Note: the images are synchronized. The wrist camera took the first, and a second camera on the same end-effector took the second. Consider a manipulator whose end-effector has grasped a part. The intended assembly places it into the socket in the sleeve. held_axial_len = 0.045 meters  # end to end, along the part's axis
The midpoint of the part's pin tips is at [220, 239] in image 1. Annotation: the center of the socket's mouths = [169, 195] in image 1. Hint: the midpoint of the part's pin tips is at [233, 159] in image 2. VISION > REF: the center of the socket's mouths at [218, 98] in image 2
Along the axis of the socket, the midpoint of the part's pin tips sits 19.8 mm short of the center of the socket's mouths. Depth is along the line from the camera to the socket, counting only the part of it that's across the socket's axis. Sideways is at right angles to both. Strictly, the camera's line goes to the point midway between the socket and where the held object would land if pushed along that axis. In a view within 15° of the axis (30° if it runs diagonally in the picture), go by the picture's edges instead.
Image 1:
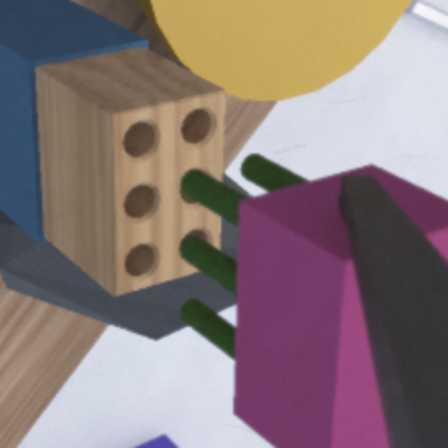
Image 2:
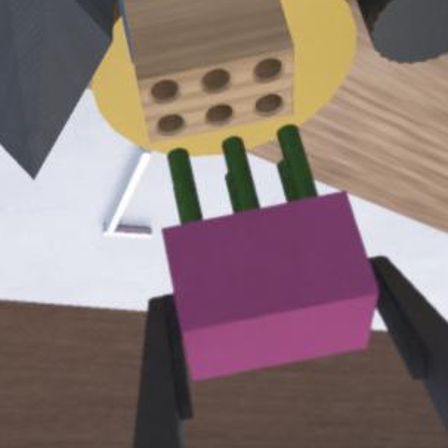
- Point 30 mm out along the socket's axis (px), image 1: [265, 261]
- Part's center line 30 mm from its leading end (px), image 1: [334, 312]
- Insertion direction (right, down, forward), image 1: [-0.50, -0.44, 0.74]
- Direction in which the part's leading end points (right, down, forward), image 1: [-0.52, -0.42, 0.74]
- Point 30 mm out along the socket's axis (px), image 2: [242, 201]
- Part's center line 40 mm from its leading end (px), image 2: [273, 317]
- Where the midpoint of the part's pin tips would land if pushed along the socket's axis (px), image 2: [218, 93]
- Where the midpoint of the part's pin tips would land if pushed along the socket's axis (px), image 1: [160, 197]

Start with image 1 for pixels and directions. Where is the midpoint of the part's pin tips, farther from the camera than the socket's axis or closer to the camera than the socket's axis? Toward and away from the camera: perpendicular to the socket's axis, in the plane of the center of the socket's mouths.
Closer

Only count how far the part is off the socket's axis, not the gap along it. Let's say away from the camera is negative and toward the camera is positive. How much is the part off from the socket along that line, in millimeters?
+1.5 mm

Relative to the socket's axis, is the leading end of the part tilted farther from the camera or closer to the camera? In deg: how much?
0°

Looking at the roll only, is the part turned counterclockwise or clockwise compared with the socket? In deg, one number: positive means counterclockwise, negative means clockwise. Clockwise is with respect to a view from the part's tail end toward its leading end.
0

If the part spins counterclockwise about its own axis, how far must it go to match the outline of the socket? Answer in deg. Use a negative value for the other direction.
0
